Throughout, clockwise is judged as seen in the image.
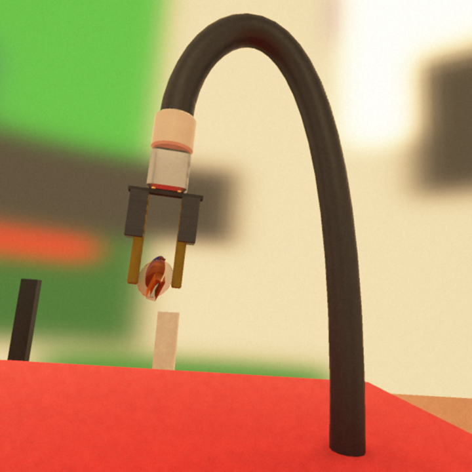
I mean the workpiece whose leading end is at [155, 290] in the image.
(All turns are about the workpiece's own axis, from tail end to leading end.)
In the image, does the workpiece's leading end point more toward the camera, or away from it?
toward

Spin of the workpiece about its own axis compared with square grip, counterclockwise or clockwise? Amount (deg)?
clockwise, 19.1 degrees

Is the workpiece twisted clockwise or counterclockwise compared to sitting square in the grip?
clockwise
